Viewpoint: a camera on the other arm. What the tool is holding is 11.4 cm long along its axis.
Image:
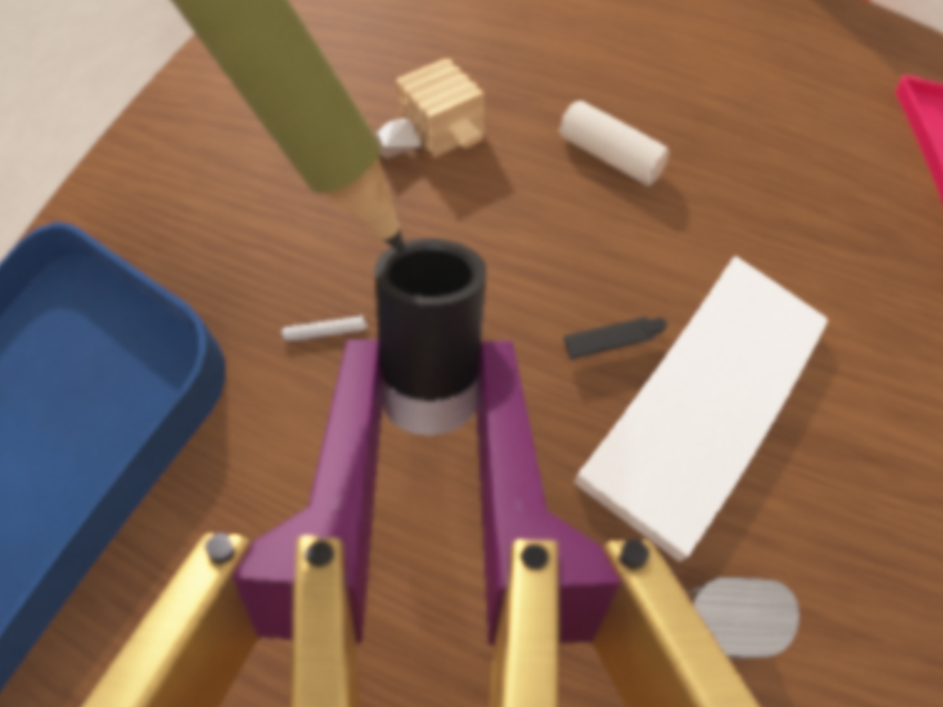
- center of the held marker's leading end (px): [402, 250]
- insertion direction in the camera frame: [0.00, 0.76, 0.64]
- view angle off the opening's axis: 54 degrees
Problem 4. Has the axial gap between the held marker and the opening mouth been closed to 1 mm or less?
yes
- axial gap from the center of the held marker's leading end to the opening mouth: 0.4 mm
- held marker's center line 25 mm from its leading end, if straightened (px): [400, 133]
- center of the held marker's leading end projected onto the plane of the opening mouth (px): [402, 252]
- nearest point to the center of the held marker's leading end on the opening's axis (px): [430, 267]
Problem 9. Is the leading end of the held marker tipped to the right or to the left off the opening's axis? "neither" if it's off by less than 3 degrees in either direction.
right
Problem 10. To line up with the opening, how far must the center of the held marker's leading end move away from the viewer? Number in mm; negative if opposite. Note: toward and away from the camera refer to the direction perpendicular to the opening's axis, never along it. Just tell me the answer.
-5.6
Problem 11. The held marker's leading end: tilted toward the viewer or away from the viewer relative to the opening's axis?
away
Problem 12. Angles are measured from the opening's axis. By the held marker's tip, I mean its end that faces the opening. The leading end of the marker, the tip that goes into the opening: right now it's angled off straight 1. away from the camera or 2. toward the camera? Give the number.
1
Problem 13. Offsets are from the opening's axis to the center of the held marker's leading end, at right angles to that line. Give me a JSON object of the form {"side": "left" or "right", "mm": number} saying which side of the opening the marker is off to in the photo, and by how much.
{"side": "left", "mm": 5.4}
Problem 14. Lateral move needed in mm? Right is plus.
5.4 mm
